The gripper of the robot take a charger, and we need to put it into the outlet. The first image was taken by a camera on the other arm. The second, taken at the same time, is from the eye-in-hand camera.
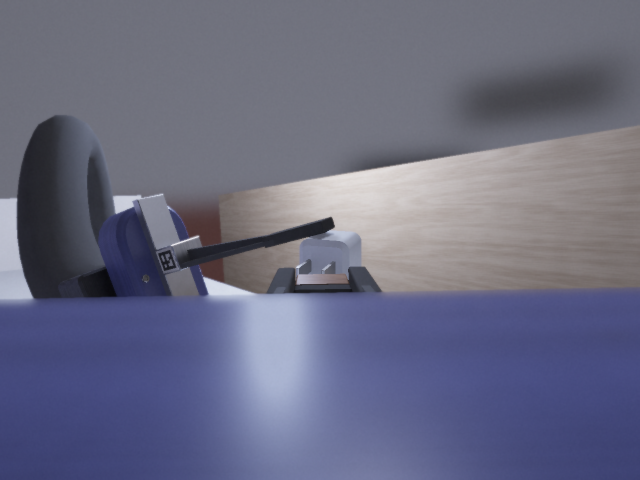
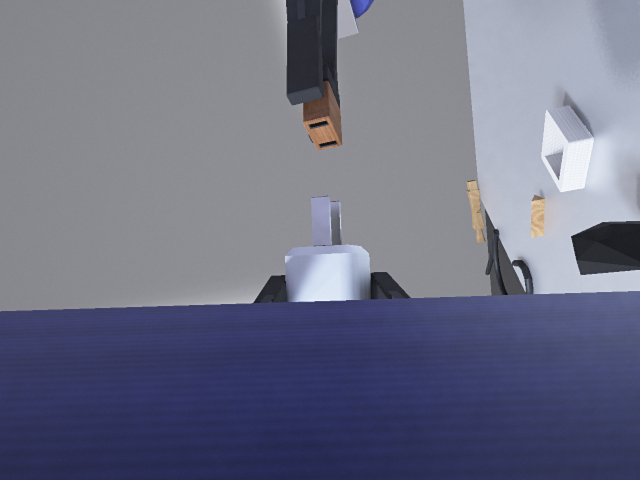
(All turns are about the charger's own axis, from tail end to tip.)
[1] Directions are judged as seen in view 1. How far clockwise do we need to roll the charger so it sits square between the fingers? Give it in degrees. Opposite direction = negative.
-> -18.3
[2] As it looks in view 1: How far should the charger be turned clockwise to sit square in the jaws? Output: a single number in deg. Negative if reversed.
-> -18.3
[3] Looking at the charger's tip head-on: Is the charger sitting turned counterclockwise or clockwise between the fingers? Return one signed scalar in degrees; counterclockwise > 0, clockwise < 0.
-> -18.3
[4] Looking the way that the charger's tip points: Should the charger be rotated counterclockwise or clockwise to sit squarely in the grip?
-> clockwise
